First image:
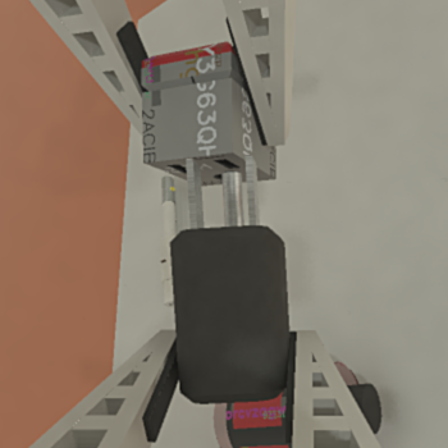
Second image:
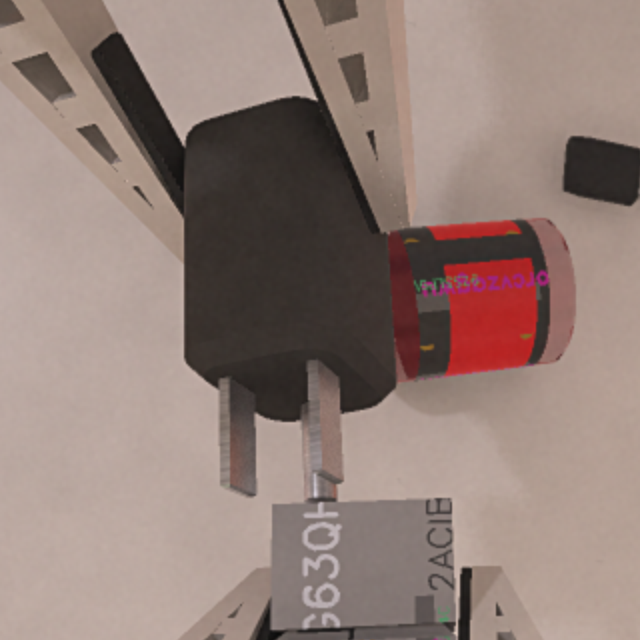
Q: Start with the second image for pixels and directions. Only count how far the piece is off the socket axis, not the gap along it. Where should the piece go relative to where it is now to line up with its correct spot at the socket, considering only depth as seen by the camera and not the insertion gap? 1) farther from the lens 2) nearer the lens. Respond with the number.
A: 1
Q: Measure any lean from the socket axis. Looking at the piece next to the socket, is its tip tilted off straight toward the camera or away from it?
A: Its tip is tilted off toward the camera.
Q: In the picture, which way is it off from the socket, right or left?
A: left
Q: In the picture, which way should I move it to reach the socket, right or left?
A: right
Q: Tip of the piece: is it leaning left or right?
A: Right.
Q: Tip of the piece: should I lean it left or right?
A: Left.
